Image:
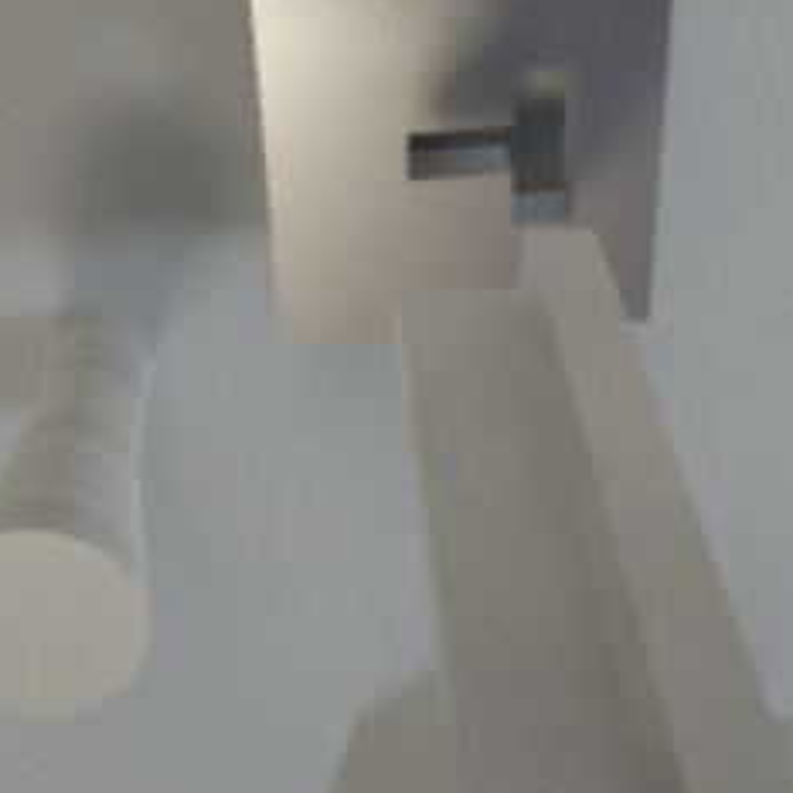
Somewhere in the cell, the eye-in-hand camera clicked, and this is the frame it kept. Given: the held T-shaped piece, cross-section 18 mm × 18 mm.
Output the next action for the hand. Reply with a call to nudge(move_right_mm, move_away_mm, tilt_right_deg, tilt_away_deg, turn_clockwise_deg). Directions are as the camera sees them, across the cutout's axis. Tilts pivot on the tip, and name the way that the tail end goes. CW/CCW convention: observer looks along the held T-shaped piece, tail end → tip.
nudge(4.1, -1.9, 0, 0, -5)
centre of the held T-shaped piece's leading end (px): [488, 313]
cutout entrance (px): [490, 151]
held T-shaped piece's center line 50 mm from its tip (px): [571, 677]
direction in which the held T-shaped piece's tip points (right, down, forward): [0.00, -0.58, 0.81]
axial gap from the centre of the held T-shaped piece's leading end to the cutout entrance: 29.7 mm
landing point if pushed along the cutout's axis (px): [458, 176]
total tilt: 0°
